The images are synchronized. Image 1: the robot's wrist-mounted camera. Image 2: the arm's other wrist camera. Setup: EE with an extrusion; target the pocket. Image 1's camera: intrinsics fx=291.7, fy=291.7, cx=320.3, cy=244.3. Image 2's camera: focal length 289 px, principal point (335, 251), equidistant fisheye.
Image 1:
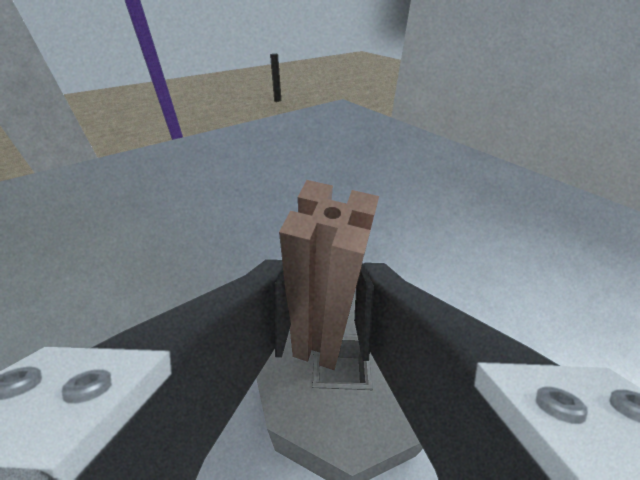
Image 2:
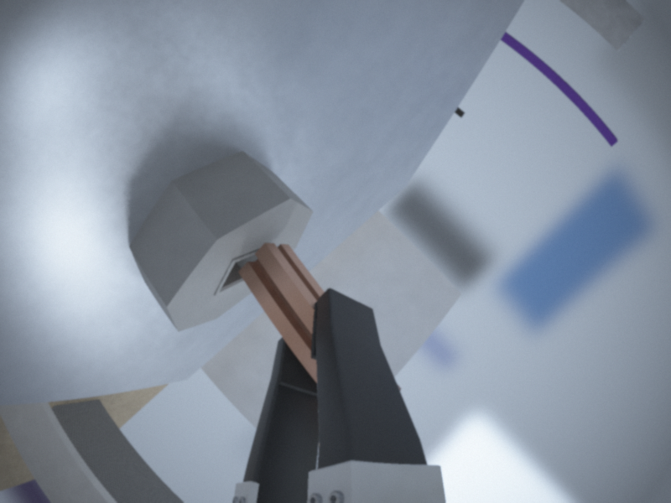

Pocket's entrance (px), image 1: (341, 358)
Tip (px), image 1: (319, 342)
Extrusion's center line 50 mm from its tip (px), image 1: (324, 289)
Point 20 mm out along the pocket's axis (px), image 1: (344, 336)
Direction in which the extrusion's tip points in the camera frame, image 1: [-0.04, 0.63, 0.78]
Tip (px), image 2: (264, 257)
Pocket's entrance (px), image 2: (243, 270)
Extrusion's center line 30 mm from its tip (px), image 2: (300, 308)
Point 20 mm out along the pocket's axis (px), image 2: (270, 301)
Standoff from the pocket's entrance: 3.0 mm
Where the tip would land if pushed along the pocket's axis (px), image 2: (260, 253)
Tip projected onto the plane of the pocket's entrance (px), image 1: (319, 346)
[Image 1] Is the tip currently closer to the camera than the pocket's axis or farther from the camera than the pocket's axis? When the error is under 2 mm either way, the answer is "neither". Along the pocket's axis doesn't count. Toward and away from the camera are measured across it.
Farther
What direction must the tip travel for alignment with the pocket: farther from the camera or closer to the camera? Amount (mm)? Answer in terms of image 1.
Closer, 5.3 mm
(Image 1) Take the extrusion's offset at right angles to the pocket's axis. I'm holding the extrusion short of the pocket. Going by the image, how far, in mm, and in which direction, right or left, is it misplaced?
10.9 mm, left
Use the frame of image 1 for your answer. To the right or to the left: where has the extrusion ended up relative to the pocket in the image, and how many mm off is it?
To the left, 10.9 mm
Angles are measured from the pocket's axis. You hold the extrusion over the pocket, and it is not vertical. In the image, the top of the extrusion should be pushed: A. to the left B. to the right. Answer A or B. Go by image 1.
A
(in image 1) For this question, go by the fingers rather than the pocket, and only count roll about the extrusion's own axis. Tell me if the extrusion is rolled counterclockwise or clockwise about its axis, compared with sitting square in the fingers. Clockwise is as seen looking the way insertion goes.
Clockwise
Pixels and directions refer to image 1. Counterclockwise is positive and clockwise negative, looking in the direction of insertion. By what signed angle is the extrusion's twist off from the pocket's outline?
-15°
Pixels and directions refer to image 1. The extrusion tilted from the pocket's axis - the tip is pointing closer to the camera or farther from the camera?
Farther
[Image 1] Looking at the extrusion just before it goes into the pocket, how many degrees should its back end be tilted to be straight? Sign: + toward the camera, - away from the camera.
-8°
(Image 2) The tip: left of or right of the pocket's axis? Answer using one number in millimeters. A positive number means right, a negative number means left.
11.7
